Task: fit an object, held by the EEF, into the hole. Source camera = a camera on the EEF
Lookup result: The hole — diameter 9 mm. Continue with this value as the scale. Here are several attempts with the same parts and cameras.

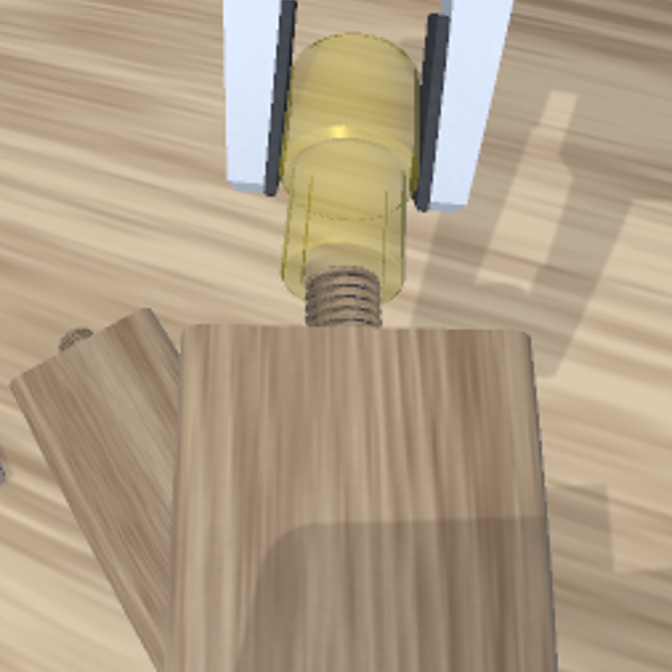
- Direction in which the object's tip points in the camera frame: [0.03, -0.84, 0.55]

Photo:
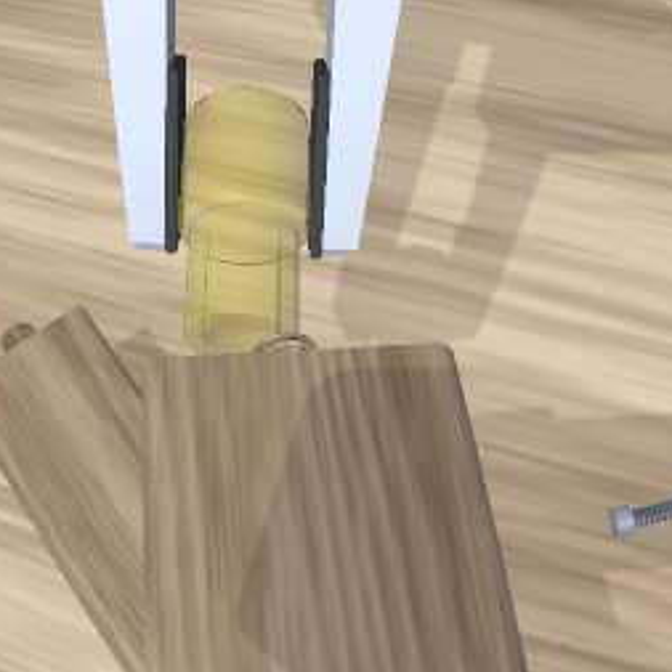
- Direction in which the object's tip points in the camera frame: [-0.06, -0.66, 0.75]
